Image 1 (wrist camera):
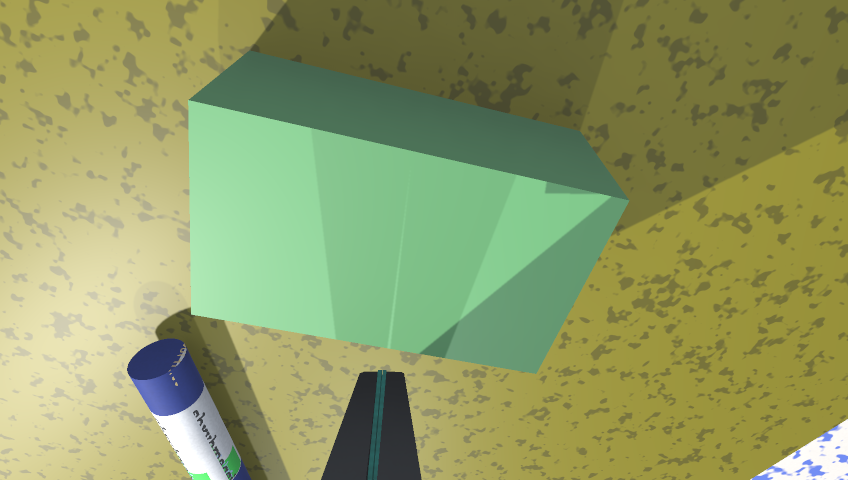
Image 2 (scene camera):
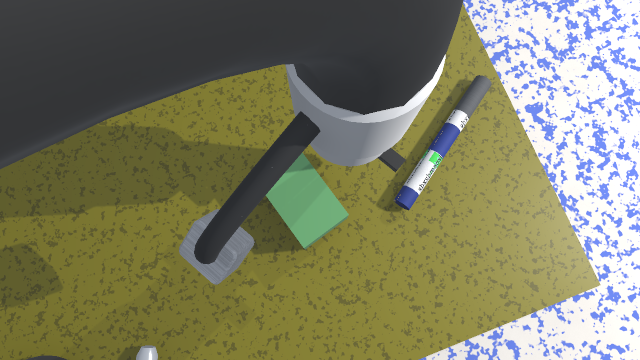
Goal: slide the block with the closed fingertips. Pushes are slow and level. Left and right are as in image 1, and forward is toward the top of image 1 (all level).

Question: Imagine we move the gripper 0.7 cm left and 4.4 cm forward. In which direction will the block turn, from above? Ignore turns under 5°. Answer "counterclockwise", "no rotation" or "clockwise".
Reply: clockwise

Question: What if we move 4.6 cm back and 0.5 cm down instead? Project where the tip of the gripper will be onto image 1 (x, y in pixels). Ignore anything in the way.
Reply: (390, 465)

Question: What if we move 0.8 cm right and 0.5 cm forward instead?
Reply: (412, 368)
